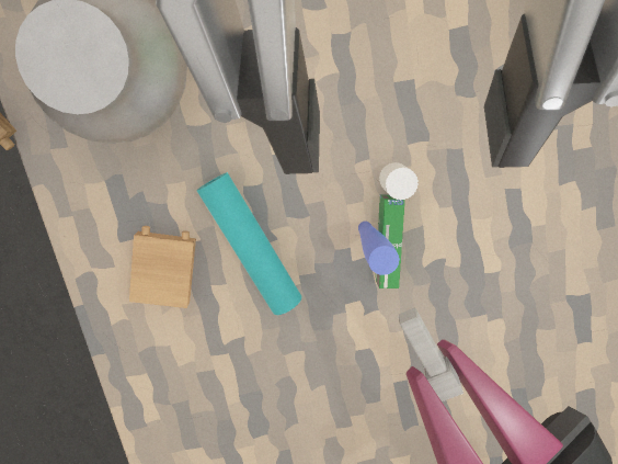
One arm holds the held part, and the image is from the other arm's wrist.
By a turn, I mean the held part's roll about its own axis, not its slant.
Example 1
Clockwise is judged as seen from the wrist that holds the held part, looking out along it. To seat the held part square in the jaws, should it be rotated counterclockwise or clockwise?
Clockwise

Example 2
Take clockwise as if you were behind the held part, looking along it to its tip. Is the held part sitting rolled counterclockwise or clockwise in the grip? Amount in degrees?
28 degrees counterclockwise

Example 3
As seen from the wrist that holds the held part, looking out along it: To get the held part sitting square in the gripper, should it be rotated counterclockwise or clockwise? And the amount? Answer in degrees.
28 degrees clockwise

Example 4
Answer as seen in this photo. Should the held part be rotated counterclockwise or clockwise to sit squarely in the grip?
Counterclockwise
